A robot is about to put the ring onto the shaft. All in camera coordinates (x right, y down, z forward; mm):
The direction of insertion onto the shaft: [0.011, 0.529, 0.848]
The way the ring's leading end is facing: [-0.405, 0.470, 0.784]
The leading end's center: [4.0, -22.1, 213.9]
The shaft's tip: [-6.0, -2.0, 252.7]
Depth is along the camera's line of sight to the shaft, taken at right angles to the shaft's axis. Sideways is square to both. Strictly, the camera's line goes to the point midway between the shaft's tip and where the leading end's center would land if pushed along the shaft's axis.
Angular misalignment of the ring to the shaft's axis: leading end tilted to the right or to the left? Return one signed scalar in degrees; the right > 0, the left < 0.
-24
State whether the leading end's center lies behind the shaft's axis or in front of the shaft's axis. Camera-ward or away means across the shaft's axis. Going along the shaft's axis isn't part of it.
In front
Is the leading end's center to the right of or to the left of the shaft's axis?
Right
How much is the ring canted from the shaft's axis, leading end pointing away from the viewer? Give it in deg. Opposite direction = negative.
2
